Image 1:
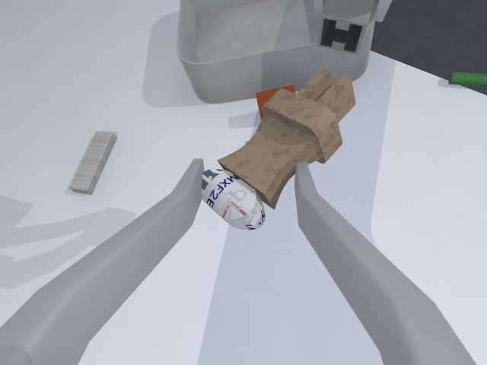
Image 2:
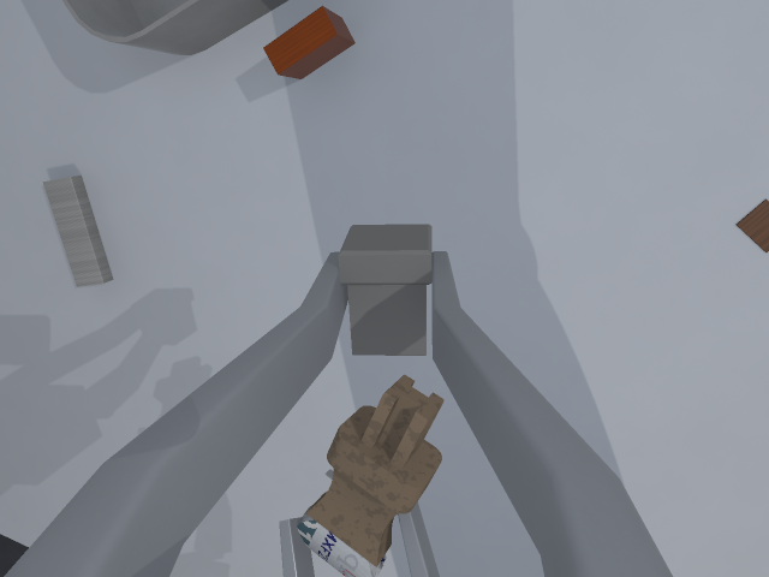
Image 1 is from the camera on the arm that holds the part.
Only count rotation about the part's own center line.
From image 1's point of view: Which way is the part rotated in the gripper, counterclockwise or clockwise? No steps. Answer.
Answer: Counterclockwise
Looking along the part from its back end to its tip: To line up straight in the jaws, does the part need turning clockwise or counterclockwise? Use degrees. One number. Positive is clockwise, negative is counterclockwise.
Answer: 24
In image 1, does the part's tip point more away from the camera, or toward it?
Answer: Away
